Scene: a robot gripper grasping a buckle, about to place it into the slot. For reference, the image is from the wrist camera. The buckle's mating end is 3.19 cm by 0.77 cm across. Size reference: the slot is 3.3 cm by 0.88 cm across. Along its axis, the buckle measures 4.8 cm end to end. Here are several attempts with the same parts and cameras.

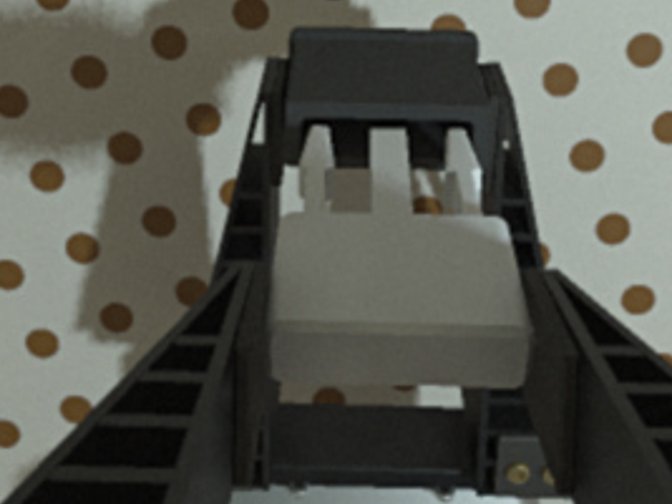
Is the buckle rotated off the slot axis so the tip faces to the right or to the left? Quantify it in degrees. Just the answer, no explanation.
0°

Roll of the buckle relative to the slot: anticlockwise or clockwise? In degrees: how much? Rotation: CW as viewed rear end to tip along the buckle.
0°

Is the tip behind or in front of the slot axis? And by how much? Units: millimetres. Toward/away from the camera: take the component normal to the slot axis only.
0 mm

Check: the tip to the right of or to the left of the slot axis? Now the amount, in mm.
0 mm

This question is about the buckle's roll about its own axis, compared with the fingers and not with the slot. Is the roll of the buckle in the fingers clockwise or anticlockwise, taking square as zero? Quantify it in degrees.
0°

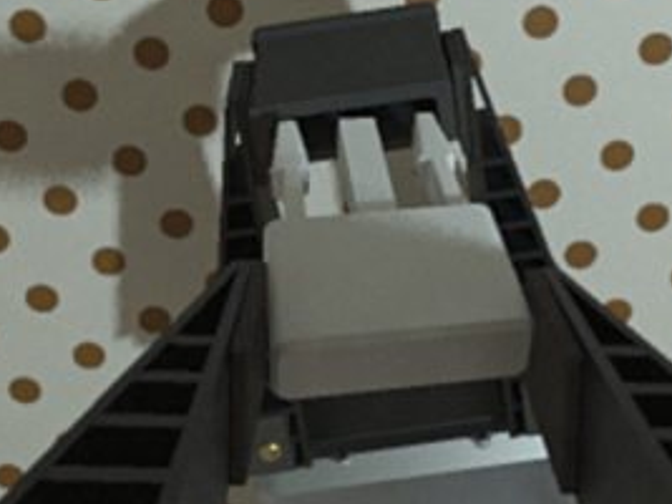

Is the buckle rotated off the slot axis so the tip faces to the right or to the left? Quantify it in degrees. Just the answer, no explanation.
5° left

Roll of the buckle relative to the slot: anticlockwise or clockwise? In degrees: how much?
10° clockwise

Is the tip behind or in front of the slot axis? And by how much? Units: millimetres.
2 mm in front

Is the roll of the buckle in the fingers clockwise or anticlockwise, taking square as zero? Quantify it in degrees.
0°

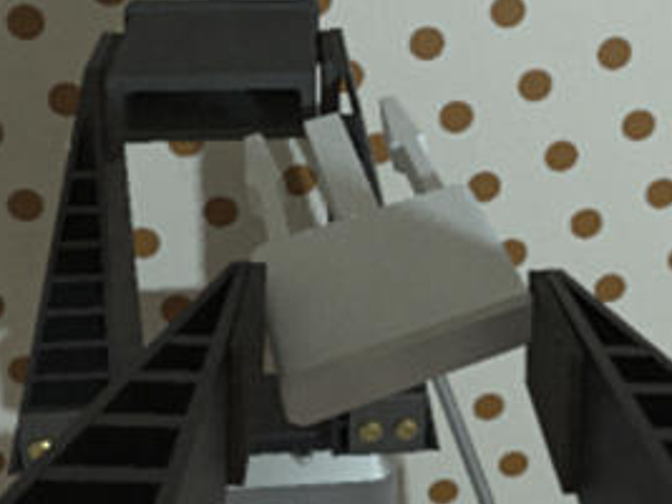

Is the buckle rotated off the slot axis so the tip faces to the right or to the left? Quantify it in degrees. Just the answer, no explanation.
13° left

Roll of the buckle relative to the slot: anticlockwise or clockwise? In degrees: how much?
9° anticlockwise

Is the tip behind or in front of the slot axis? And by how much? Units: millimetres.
1 mm behind

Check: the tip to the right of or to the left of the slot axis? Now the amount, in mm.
20 mm right

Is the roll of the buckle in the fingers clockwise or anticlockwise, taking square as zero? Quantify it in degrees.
8° anticlockwise
